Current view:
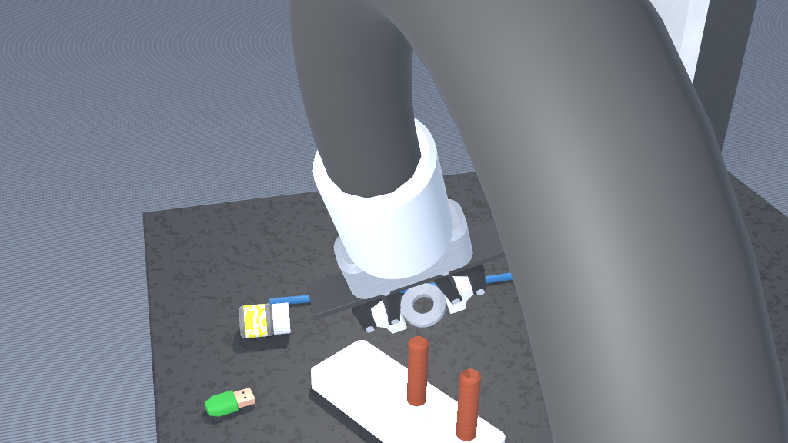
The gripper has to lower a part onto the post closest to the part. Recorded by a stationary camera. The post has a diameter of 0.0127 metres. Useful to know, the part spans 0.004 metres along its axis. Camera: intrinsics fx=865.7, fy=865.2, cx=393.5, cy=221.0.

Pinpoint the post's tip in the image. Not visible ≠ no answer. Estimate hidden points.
[418, 340]

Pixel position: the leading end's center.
[423, 306]

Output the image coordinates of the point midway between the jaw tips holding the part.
[424, 307]

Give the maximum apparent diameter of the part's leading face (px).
45 px

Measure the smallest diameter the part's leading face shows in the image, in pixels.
40 px

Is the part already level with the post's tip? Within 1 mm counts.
No

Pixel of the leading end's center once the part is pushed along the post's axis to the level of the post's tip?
[422, 338]

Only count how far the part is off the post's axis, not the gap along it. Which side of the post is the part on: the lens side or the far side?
the far side

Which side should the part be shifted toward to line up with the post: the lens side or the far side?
the lens side

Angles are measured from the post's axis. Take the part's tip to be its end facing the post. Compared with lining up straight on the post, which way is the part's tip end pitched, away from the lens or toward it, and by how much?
Away from the lens, 29°

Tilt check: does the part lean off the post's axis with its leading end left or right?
Right

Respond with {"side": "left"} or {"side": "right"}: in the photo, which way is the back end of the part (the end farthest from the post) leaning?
{"side": "left"}

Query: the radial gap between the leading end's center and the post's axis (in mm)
3.4 mm

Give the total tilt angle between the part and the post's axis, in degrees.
30 degrees
